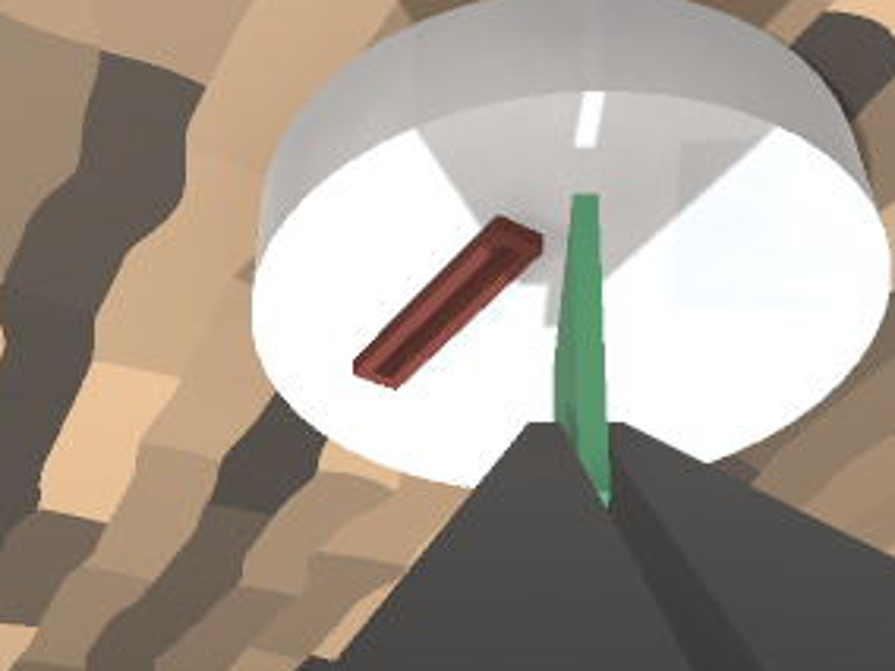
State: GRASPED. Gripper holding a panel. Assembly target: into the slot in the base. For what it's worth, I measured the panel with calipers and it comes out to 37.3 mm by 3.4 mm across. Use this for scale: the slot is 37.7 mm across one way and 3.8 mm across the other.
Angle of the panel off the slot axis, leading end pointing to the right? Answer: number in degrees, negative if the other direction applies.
4

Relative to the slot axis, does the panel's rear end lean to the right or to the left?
left

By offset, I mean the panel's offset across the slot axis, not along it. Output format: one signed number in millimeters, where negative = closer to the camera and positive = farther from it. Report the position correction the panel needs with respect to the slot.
13.9

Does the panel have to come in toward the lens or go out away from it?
out

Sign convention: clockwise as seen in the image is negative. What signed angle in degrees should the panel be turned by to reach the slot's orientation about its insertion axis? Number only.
-33

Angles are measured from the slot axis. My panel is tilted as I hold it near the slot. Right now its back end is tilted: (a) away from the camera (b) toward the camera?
b

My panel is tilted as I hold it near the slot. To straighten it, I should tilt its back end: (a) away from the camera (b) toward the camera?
a
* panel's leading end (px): (574, 286)
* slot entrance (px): (443, 316)
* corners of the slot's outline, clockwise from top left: (372, 372), (502, 244), (522, 253), (391, 379)
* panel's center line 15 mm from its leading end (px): (575, 366)
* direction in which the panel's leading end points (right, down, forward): [0.04, -0.72, 0.69]
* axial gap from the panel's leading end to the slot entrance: 7.2 mm
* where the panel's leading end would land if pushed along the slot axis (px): (569, 249)
